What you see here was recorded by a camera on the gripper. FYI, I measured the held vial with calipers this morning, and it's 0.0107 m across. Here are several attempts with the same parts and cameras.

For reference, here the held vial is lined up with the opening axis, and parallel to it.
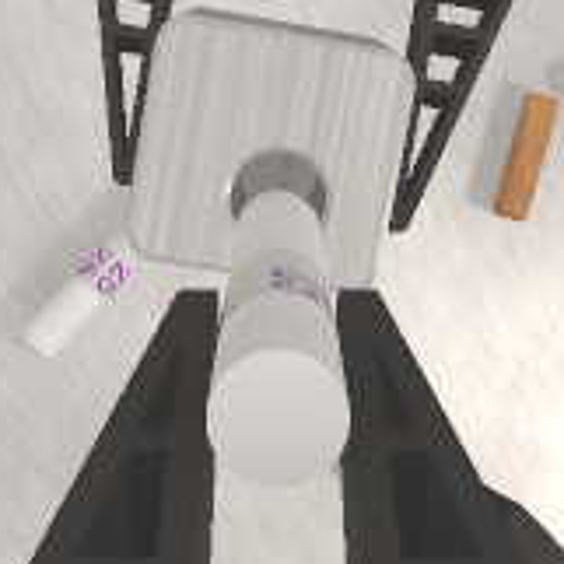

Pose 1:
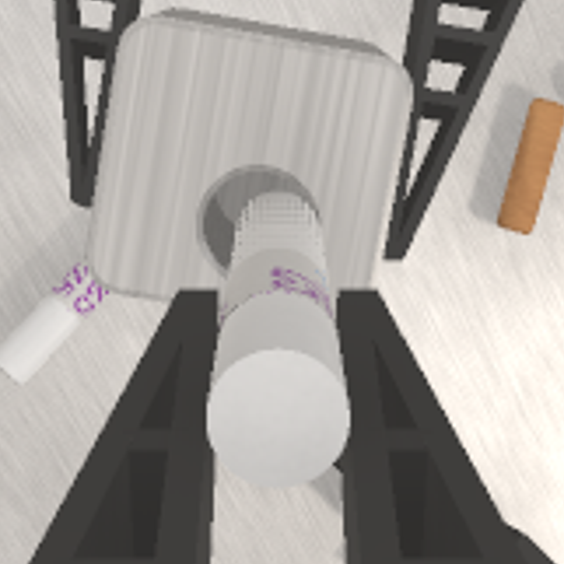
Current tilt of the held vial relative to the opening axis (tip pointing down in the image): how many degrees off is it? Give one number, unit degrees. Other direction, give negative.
0
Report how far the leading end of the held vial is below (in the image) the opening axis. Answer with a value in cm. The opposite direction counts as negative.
0.06
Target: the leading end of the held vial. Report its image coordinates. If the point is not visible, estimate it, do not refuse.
(278, 231)
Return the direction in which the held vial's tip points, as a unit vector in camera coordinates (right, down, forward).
[0.00, -0.18, 0.98]
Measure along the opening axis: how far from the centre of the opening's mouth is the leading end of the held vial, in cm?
Can't tell exactly when looking along the axis: roughly 0.00 to 1.30 cm. A look from the side would help.

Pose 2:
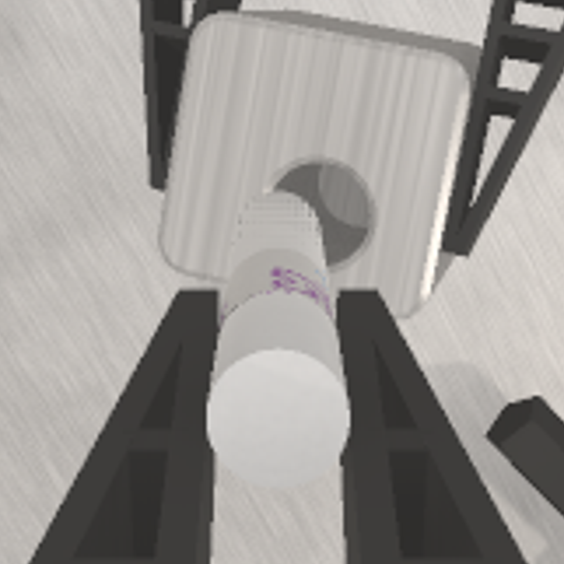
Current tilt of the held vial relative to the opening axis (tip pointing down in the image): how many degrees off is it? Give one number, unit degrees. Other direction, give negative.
-1
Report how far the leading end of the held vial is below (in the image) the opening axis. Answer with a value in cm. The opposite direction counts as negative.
0.09
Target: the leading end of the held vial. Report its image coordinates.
(278, 231)
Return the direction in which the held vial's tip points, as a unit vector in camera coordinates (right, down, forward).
[0.00, -0.18, 0.98]
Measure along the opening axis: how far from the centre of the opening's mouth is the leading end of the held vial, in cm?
Can't tell exactly when looking along the axis: roughly 0.10 to 2.30 cm. A look from the side would help.

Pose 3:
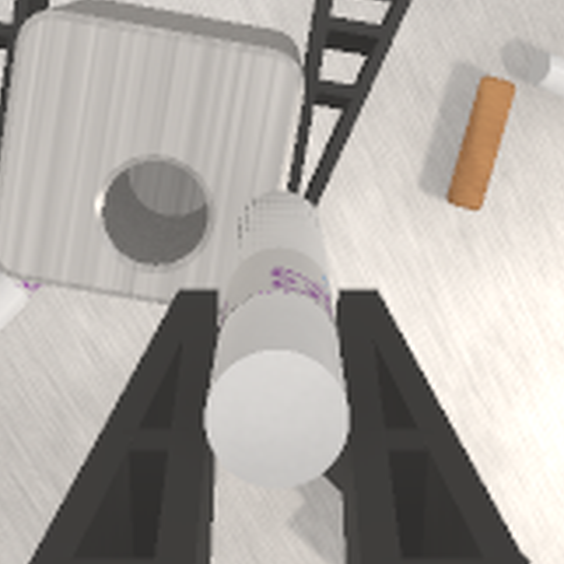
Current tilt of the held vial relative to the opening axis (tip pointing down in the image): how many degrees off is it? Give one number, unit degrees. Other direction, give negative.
1
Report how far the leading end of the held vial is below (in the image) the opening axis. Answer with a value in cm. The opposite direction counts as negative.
0.09
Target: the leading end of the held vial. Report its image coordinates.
(280, 230)
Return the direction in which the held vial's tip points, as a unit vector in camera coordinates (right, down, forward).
[0.00, -0.18, 0.98]
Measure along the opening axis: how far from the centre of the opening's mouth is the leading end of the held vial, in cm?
Can't tell exactly when looking along the axis: roughly 0.00 to 2.00 cm. A look from the side would help.

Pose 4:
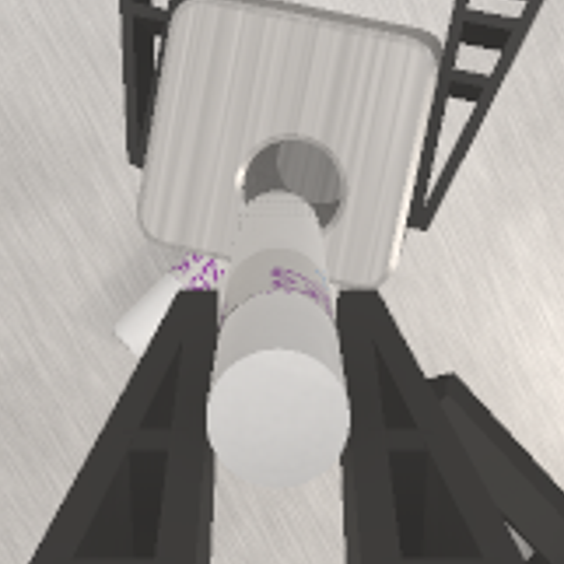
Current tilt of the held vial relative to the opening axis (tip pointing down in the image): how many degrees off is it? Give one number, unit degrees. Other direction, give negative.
-1
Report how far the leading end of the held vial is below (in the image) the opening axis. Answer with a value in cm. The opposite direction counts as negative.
0.28
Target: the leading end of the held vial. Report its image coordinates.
(278, 231)
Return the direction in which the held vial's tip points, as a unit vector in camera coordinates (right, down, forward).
[0.00, -0.18, 0.98]
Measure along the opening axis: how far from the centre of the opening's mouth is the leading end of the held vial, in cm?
Can't tell exactly when looking along the axis: roughly 1.10 to 3.40 cm. A look from the side would help.

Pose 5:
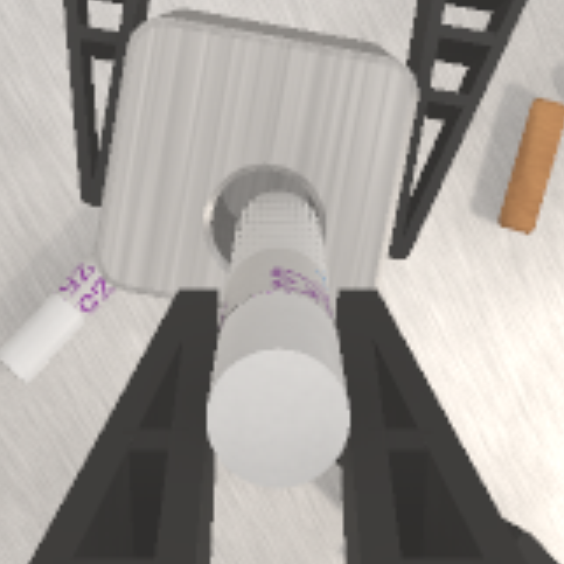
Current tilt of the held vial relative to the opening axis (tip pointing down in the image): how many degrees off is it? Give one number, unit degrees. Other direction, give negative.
0
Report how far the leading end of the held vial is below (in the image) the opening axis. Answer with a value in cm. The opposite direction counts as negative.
0.04
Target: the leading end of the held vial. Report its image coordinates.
(278, 231)
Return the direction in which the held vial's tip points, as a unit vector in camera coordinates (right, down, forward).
[0.00, -0.18, 0.98]
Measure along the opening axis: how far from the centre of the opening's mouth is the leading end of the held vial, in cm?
Can't tell exactly when looking along the axis: roughly 0.00 to 1.60 cm. A look from the side would help.

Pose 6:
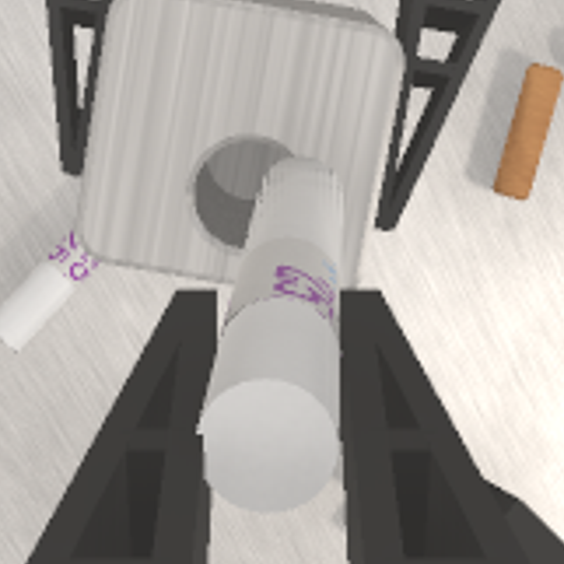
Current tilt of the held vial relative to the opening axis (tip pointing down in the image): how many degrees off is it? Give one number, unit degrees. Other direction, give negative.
-3
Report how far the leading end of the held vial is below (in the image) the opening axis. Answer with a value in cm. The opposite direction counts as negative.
-0.01
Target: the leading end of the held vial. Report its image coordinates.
(300, 196)
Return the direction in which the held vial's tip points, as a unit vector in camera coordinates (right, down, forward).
[0.04, -0.26, 0.97]
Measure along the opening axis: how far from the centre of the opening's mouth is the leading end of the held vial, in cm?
Can't tell exactly when looking along the axis: roughly 0.00 to 1.40 cm. A look from the side would help.

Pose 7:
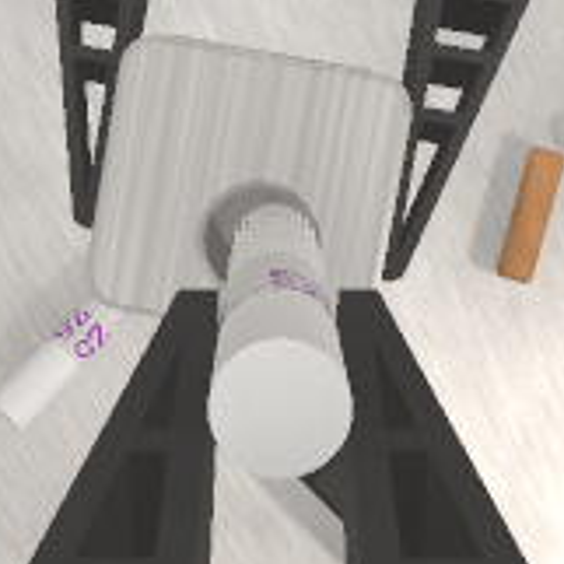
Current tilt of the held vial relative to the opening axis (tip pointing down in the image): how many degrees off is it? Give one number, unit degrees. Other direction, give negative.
-1
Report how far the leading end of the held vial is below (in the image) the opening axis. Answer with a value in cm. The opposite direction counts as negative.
0.00
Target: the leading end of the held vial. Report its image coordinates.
(274, 244)
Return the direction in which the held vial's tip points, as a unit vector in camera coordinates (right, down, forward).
[-0.01, -0.15, 0.99]
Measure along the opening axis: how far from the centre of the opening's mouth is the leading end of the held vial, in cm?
Can't tell exactly when looking along the axis: roughly 0.00 to 1.50 cm. A look from the side would help.
